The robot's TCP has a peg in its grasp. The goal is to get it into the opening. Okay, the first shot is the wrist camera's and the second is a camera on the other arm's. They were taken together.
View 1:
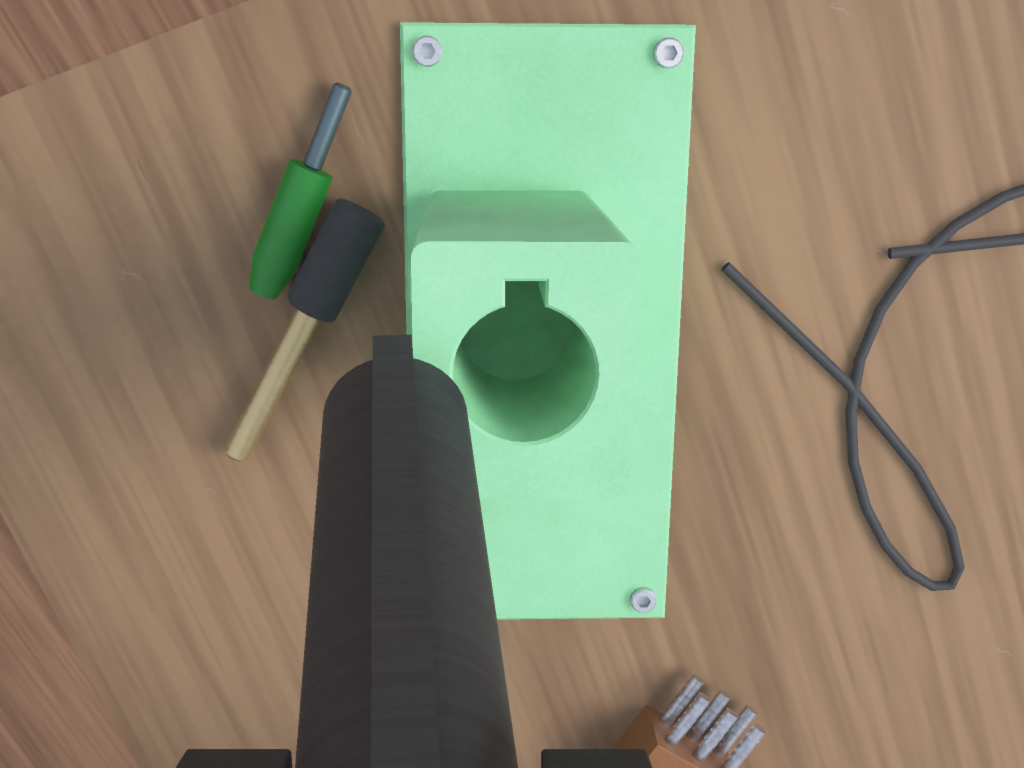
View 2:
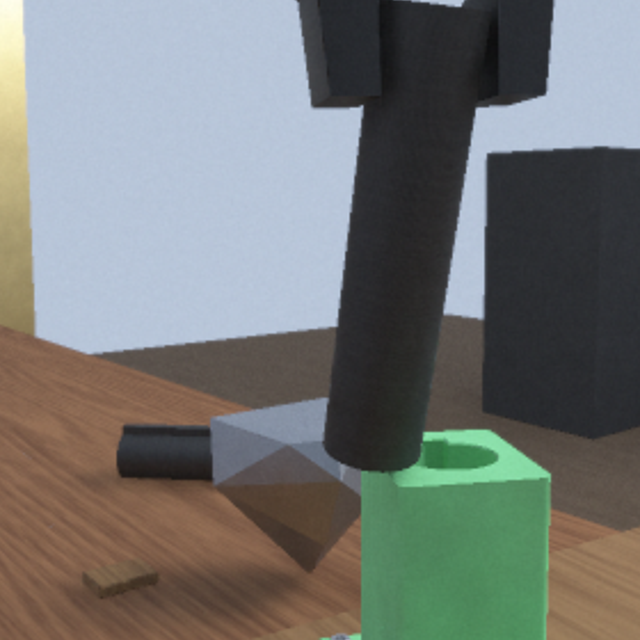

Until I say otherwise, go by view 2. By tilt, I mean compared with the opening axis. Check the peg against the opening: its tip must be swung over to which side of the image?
Right
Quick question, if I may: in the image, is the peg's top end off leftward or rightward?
It is off 8° rightward.
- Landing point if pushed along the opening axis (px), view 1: [397, 410]
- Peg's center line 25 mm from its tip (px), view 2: [386, 342]
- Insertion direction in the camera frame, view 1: [-0.03, -0.29, 0.96]
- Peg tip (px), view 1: [395, 420]
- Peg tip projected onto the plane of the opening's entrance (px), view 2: [371, 467]
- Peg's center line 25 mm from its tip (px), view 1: [398, 518]
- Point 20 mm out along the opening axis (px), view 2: [449, 370]
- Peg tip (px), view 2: [371, 447]
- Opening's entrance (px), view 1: [524, 375]
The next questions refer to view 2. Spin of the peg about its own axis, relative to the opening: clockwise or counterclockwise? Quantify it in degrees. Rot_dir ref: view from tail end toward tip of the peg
0 degrees
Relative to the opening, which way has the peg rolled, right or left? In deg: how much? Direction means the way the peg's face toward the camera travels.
0 degrees
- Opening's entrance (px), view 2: [448, 455]
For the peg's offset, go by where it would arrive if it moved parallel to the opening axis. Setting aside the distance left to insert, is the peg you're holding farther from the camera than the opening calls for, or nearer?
Nearer
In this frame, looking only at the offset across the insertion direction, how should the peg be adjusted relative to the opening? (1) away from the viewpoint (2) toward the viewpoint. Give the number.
1
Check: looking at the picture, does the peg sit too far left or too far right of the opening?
Too far left
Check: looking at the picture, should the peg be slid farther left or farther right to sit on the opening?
Farther right
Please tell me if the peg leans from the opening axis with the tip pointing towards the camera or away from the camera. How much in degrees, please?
12 degrees away
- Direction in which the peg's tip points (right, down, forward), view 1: [-0.11, -0.50, 0.86]
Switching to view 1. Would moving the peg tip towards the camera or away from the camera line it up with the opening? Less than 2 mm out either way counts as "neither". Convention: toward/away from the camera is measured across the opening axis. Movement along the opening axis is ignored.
Towards
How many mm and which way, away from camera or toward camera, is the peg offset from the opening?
6.4 mm away from the camera.
